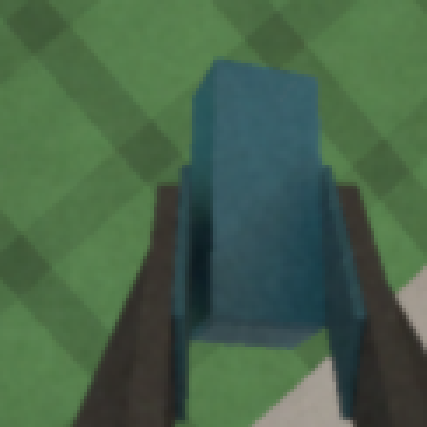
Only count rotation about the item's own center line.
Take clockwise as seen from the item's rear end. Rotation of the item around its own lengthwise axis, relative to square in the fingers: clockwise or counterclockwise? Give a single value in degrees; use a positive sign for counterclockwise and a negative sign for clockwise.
-17
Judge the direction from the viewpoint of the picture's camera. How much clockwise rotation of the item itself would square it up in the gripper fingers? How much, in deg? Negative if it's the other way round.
-17
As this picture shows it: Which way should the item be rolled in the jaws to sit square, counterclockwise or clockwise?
Counterclockwise
